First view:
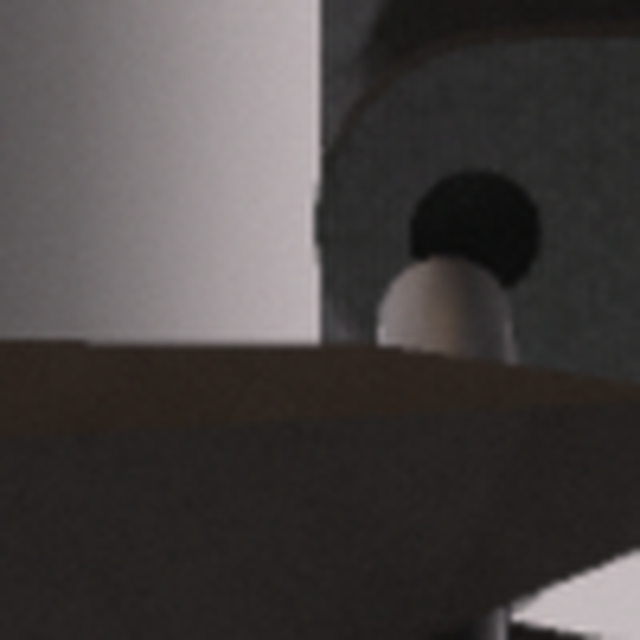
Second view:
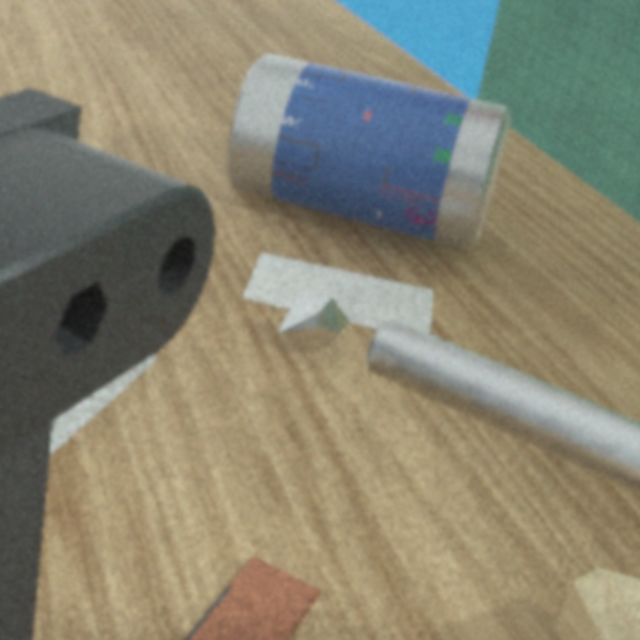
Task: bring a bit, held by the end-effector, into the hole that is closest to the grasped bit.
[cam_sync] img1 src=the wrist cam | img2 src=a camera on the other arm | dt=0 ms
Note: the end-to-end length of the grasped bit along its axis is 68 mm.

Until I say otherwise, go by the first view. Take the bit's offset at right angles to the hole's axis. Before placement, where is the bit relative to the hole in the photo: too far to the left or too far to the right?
It's too far to the left.
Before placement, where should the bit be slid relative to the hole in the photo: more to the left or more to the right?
It should be slid more to the right.
